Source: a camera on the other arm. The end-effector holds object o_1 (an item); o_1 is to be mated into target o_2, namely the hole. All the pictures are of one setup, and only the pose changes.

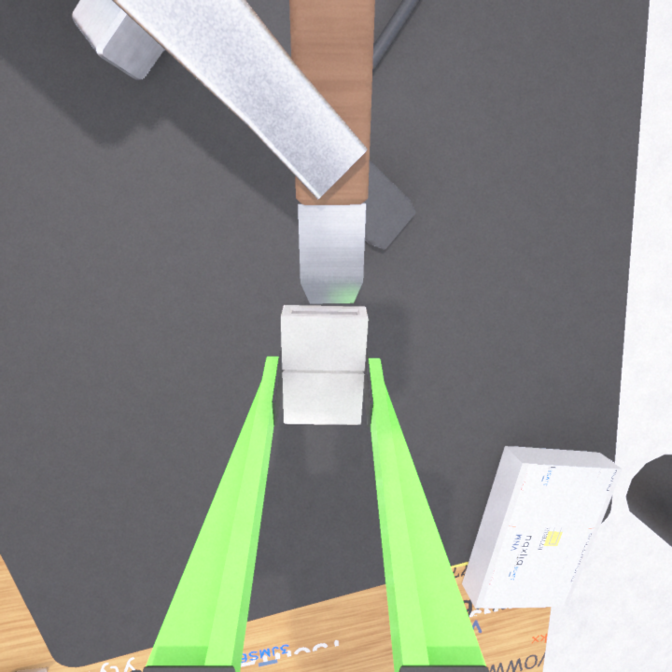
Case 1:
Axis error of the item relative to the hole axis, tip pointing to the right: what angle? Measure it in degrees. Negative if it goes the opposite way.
+1

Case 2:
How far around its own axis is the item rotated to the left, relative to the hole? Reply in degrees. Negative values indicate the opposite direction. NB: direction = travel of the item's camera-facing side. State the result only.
-3

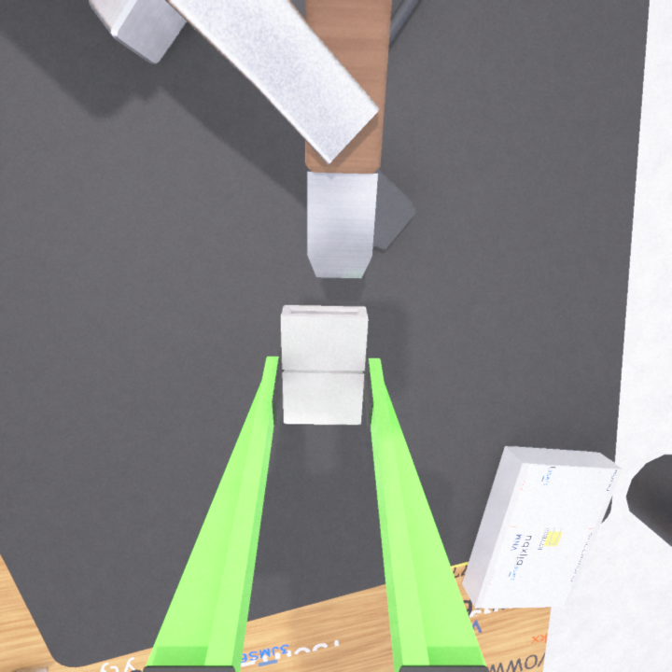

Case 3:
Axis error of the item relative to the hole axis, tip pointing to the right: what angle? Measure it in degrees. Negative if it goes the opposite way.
0

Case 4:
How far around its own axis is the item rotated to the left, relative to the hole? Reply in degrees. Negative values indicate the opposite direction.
0

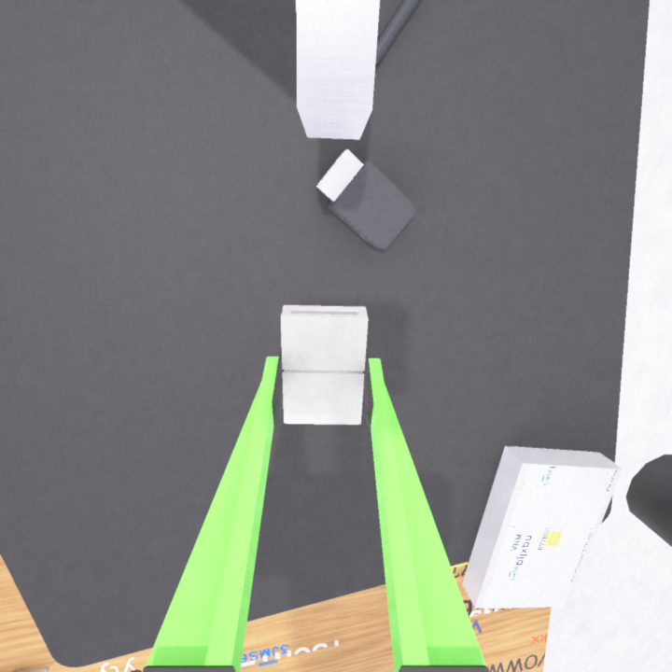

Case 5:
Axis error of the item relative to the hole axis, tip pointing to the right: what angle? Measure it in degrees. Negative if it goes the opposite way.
-1

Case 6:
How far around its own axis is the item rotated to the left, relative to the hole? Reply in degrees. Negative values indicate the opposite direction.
0
